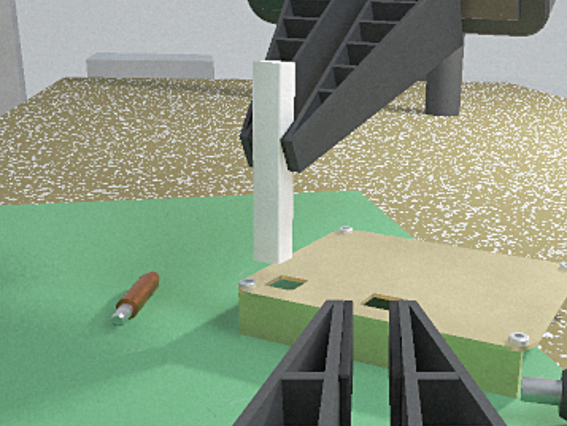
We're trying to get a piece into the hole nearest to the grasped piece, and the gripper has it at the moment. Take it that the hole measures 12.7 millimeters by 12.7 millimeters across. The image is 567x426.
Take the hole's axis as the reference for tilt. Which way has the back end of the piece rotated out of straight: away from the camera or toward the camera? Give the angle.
Away from the camera, 2°

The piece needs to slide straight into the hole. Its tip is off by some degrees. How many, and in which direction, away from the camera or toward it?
2 degrees, toward the camera.

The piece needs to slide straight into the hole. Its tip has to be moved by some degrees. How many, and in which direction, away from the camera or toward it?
2 degrees, away from the camera.

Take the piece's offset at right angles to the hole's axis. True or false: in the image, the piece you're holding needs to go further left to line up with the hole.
False

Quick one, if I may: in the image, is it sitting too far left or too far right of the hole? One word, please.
left

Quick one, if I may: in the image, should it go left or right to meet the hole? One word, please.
right

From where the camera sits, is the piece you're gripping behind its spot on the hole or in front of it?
Behind

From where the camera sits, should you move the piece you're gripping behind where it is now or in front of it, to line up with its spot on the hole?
In front
